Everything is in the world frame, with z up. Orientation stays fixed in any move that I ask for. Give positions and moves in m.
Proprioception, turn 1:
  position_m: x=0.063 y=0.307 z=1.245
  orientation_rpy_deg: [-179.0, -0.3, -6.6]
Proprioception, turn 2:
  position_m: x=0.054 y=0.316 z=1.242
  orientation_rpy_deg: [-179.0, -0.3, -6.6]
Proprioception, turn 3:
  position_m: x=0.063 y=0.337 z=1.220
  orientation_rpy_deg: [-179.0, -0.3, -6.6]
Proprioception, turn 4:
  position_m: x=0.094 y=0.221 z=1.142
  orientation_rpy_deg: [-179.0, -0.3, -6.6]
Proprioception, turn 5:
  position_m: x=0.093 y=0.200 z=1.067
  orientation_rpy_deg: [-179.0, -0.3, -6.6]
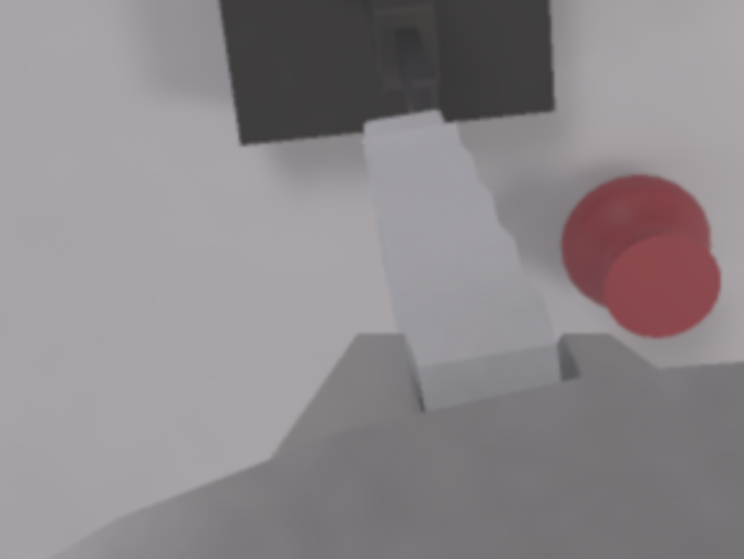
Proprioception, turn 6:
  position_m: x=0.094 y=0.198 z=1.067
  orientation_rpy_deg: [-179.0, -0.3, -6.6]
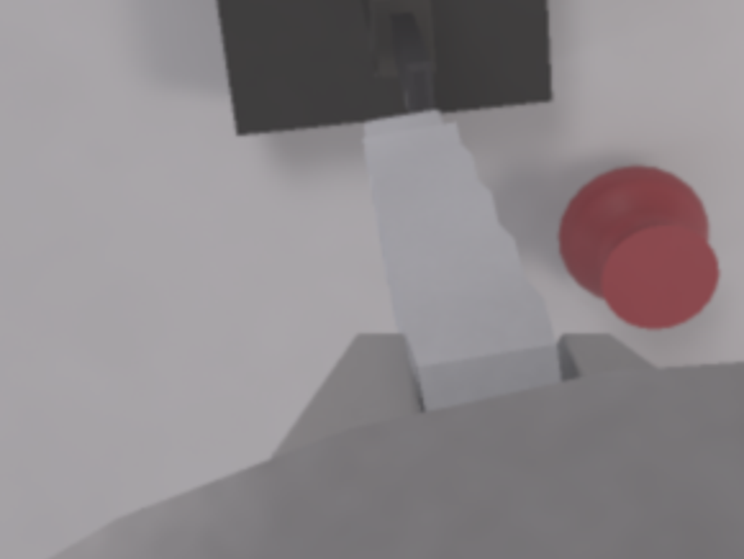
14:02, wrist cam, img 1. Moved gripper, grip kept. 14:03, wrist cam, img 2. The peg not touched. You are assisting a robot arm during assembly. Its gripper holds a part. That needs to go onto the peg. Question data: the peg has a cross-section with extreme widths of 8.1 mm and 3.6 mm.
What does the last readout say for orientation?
[-179.0, -0.3, -6.6]
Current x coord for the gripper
0.094
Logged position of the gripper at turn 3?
x=0.063 y=0.337 z=1.220
